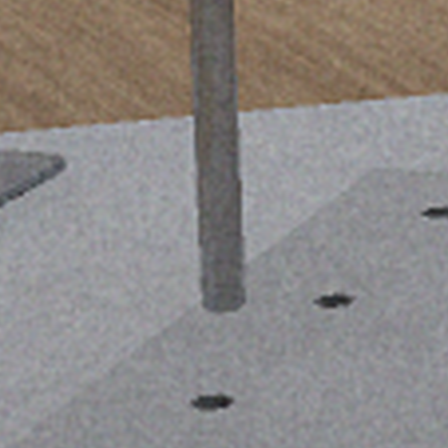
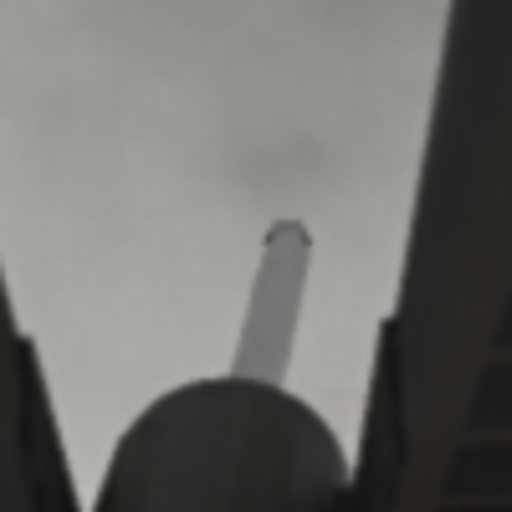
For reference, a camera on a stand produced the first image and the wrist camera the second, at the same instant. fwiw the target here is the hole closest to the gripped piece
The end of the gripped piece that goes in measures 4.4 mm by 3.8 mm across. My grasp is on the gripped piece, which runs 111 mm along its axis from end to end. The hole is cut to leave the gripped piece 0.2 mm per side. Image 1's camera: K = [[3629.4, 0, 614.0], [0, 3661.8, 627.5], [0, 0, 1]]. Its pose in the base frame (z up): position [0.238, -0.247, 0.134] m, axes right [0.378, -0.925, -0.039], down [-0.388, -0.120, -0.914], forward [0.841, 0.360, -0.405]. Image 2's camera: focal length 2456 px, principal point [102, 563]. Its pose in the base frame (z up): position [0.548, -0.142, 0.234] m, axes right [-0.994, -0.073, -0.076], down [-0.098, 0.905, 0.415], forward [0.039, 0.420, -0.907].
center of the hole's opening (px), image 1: [212, 402]
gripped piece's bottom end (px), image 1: [223, 308]
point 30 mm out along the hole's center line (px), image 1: [186, 114]
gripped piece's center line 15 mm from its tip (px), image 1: [217, 161]
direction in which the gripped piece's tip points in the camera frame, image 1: [0.00, 0.93, 0.36]
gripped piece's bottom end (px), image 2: [287, 251]
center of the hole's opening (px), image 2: [287, 241]
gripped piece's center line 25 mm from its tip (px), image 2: [267, 335]
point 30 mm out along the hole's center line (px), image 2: [284, 346]
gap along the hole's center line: 10.2 mm
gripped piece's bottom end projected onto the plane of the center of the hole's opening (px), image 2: [288, 219]
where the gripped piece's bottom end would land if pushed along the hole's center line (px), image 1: [232, 404]
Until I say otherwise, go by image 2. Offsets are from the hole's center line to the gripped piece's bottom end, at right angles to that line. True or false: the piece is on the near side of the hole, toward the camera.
True
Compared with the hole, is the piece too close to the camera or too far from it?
Too close
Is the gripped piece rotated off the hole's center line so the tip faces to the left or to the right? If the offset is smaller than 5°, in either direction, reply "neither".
neither
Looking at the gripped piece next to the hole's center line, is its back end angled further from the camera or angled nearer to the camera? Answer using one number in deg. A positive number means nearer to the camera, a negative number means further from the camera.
1
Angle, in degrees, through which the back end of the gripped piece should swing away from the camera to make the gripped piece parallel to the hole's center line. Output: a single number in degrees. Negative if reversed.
1
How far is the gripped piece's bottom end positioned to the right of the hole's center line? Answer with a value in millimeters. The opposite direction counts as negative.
0.0
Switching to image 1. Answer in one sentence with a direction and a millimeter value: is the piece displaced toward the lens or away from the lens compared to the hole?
It is displaced 1.0 mm toward the lens.
